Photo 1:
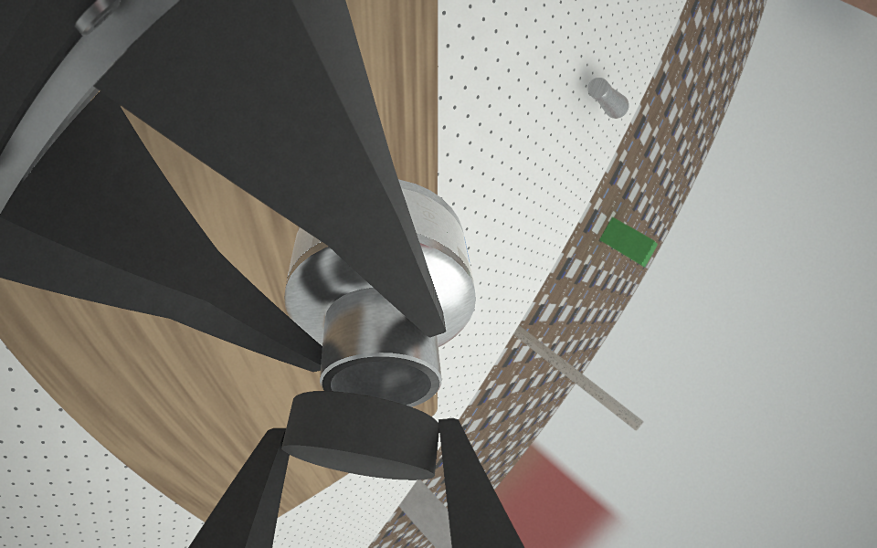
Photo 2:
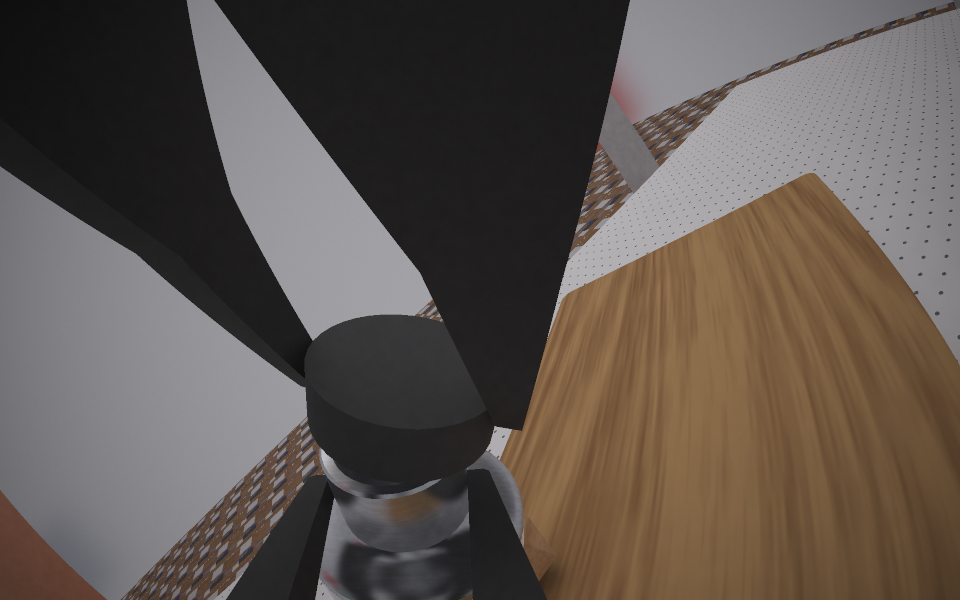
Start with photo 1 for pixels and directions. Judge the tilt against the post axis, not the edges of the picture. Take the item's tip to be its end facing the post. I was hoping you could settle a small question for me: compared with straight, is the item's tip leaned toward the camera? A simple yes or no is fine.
Yes
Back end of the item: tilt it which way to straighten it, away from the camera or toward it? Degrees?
Toward the camera, 9°
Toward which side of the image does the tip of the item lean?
Right
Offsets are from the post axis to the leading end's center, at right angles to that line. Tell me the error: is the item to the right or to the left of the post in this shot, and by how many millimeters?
To the left, 3.6 millimeters
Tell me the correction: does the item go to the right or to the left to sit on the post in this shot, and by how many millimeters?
To the right, 3.6 millimeters
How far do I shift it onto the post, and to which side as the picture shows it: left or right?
3.6 mm to the right
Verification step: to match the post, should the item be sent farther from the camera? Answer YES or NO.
NO
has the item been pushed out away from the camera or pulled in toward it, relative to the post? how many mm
pushed out away from the camera, 0.7 mm
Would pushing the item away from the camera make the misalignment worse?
Yes
